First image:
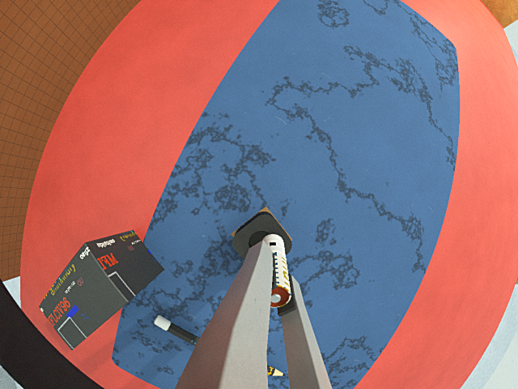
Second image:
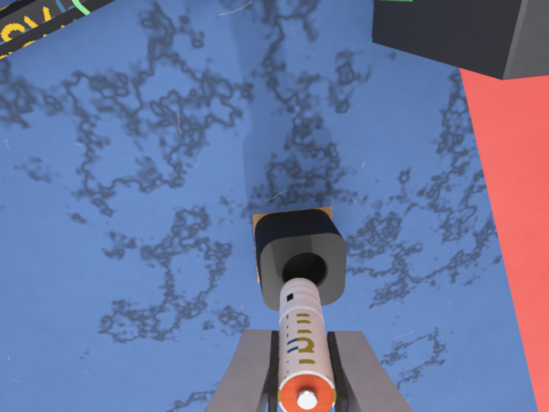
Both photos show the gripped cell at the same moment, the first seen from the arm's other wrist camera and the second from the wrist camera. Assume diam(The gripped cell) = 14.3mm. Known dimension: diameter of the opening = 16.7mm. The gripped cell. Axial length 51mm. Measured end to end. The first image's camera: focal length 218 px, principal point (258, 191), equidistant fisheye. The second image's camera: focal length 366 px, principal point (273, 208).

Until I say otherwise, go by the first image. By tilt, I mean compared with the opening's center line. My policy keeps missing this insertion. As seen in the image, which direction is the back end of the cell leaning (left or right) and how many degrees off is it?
Left, 3 degrees
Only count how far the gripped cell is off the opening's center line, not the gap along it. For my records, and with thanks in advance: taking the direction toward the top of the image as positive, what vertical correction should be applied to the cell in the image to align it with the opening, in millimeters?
-1.3 mm
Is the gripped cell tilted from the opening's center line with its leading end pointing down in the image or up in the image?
up
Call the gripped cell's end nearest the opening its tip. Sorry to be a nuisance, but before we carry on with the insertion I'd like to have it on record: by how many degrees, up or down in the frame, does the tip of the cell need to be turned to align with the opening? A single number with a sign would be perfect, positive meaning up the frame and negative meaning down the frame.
-15°
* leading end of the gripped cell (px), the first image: (272, 243)
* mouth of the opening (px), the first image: (261, 244)
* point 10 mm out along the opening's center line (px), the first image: (261, 248)
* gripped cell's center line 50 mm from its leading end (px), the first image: (274, 297)
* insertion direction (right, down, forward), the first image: [-0.01, -0.01, 1.00]
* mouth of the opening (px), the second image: (305, 272)
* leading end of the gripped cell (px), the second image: (299, 295)
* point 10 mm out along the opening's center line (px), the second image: (311, 289)
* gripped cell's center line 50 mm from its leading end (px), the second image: (306, 397)
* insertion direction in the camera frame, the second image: [-0.15, -0.43, 0.89]
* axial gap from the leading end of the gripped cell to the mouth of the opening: 4.7 mm
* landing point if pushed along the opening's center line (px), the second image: (296, 287)
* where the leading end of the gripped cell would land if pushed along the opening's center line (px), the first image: (271, 242)
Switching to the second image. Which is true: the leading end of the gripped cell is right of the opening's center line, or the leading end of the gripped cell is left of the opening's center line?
left
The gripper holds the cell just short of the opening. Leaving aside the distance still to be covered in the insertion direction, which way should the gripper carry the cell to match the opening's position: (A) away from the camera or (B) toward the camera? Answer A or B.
B
